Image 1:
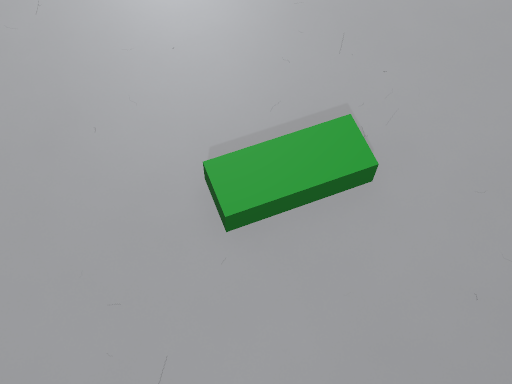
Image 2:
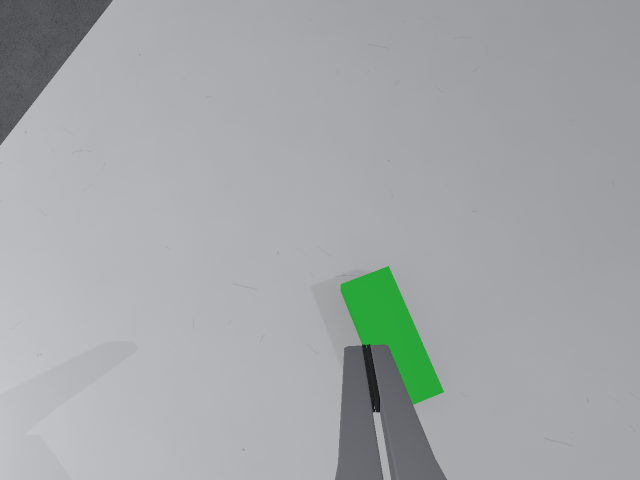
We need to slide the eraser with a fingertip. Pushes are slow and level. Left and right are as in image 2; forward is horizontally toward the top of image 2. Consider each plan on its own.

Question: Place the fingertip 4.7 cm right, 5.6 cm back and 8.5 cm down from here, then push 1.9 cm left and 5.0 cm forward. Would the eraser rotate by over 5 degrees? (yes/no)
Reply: no

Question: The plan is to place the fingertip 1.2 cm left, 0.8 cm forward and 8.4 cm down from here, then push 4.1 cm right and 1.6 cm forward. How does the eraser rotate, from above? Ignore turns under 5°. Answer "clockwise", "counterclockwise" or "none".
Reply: clockwise

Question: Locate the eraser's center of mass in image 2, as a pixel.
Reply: (389, 338)

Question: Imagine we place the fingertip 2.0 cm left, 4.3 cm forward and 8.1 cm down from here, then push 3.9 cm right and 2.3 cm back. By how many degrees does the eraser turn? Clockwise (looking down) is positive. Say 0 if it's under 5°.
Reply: 33

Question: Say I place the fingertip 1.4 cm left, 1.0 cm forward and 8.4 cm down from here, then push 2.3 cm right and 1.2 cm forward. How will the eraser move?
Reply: It slides, and turns clockwise by about 15° (seen from above).

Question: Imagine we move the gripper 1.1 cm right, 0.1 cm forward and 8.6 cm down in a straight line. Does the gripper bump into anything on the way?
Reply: Yes.

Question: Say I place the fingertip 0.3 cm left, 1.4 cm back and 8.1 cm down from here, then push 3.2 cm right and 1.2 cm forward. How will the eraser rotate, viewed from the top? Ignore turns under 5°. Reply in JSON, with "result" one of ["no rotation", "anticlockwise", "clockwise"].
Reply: {"result": "anticlockwise"}

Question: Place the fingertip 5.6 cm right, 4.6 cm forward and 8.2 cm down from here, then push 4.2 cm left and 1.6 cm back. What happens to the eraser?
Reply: It slides, and turns counterclockwise by about 25° (seen from above).

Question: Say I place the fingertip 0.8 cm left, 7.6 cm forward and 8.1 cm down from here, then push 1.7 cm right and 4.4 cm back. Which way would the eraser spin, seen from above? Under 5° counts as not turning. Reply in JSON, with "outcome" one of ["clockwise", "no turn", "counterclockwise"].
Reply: {"outcome": "no turn"}

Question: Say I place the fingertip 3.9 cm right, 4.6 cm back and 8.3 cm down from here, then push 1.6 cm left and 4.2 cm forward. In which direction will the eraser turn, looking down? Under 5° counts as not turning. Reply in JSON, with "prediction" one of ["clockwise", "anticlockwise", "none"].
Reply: {"prediction": "none"}

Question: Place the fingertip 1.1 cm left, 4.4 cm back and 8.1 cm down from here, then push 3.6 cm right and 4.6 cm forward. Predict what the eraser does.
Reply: It slides, and turns counterclockwise by about 35° (seen from above).

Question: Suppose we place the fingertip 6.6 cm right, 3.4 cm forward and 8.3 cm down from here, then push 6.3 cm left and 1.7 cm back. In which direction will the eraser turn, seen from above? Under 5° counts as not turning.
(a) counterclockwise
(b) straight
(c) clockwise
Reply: a
